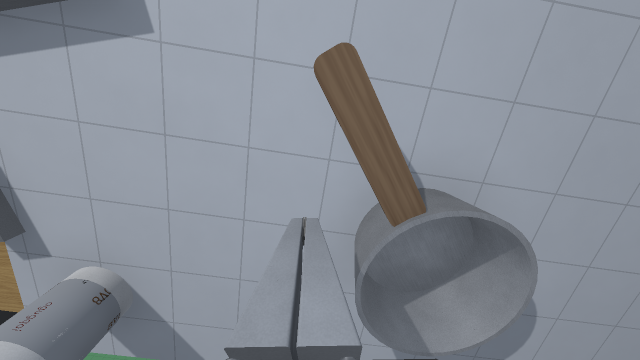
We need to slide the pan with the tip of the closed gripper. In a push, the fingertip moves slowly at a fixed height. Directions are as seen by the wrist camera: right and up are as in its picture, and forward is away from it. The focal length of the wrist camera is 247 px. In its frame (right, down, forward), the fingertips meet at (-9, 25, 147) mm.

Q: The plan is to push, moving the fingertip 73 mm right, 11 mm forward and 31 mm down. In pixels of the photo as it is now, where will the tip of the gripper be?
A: (419, 268)

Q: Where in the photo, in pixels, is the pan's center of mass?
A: (420, 252)

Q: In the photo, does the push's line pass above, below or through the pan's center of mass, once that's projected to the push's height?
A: Through it

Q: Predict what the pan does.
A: It slides along with almost no turn.
